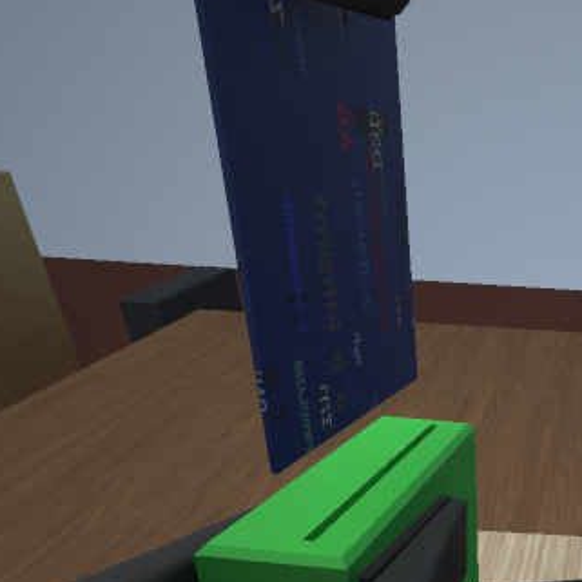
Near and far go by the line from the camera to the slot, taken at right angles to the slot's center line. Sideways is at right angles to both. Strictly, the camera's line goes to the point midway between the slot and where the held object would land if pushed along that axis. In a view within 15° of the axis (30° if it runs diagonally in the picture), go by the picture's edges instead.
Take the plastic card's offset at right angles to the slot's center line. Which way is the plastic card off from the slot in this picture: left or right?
left
